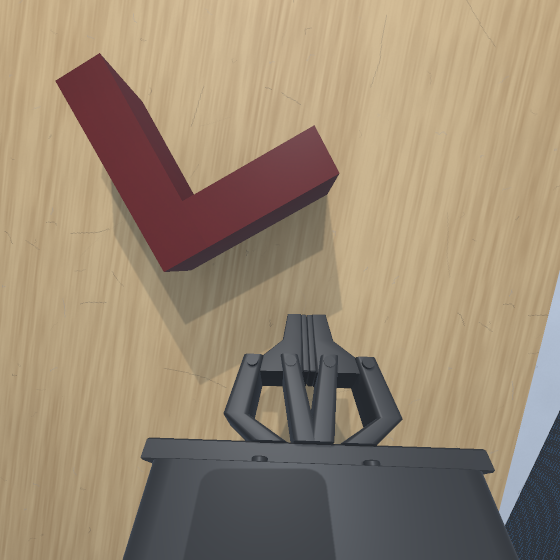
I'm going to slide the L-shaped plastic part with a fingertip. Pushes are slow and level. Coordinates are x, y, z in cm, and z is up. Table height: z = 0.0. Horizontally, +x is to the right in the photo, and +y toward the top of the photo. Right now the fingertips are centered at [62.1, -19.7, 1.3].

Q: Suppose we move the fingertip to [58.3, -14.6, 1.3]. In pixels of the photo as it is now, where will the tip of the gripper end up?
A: [227, 217]

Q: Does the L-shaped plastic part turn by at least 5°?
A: No.
